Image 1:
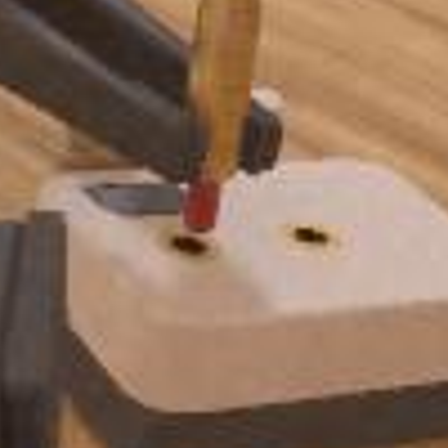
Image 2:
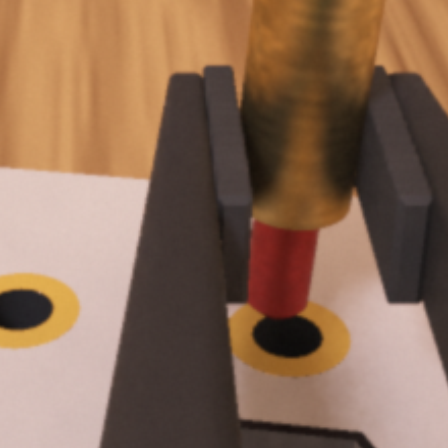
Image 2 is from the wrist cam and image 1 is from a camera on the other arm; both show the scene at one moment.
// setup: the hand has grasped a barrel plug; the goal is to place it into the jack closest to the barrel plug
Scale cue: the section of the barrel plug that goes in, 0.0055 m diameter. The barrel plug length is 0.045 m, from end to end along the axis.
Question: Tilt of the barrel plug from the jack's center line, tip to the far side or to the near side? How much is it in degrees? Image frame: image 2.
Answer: 1 deg to the near side
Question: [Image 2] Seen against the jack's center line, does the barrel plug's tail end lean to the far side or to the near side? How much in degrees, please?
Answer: 1 deg to the far side
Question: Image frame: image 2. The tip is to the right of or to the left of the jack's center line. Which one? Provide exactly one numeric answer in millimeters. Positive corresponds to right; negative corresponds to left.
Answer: -1.3
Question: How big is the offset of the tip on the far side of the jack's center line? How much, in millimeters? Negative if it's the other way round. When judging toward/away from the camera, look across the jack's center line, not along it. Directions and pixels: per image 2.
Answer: 0.0
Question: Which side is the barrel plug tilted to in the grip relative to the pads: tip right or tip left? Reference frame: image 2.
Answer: left
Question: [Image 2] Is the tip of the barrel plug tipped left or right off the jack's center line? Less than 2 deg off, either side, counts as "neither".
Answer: left
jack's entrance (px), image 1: (188,245)
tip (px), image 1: (198,228)
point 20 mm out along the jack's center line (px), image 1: (210,134)
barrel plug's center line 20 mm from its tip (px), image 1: (214,116)
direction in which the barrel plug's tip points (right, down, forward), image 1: [-0.12, 0.88, 0.46]
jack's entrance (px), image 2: (287,335)
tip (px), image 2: (274,304)
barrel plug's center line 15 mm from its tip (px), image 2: (296,154)
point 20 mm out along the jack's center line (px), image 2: (301,135)
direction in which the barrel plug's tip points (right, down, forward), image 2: [-0.07, 0.89, 0.46]
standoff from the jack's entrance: 3.1 mm
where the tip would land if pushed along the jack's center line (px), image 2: (272,334)
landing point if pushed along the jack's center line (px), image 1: (195,245)
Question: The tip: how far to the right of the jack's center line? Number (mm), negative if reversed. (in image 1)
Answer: 1.1
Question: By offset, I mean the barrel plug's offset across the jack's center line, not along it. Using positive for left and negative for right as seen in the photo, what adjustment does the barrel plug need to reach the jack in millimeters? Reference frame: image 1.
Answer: +1.1 mm
